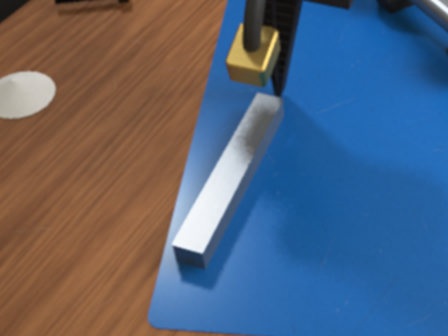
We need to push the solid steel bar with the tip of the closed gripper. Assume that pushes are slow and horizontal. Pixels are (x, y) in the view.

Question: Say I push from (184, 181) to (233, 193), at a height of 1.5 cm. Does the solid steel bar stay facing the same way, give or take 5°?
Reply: No
